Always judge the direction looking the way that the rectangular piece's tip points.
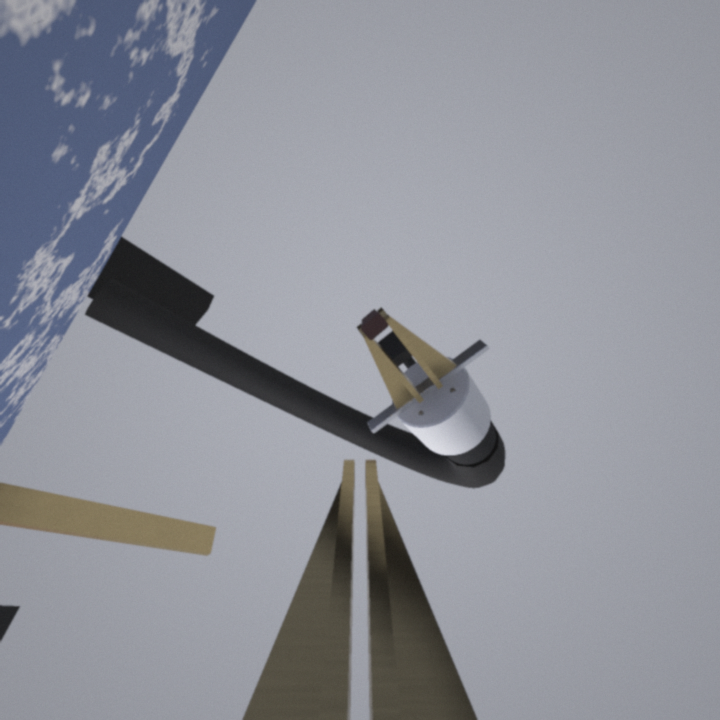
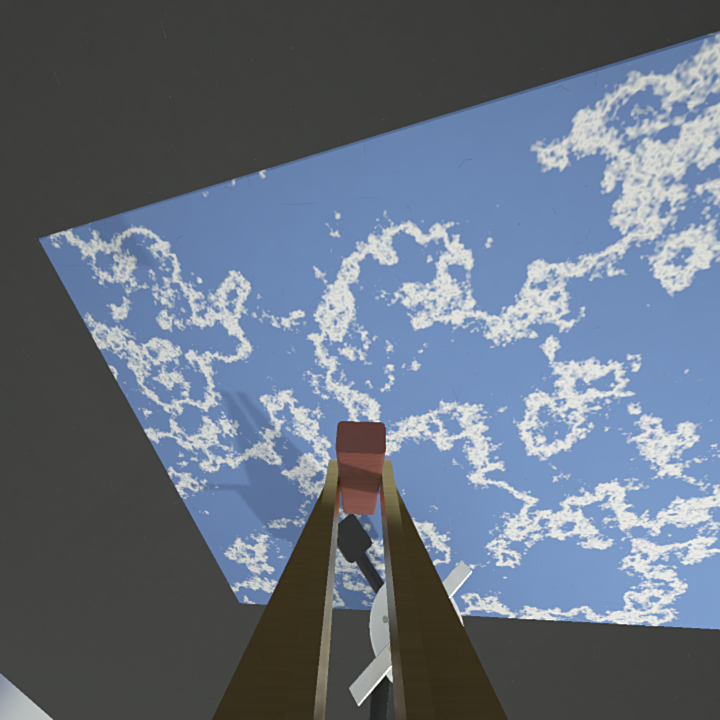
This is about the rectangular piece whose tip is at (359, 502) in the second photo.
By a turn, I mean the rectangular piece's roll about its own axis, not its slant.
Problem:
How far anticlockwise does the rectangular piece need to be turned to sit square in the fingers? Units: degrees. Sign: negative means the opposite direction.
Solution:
+2
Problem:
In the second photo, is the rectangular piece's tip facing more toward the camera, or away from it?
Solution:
Away
